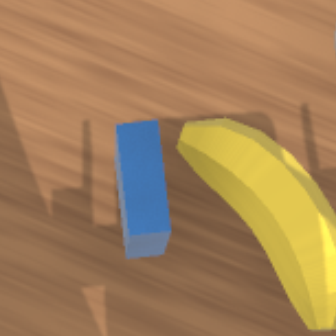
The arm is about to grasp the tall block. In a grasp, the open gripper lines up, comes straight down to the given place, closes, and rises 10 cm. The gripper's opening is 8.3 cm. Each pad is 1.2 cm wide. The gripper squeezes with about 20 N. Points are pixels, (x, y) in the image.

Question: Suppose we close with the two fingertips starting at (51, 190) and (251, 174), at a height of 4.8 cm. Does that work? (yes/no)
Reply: yes
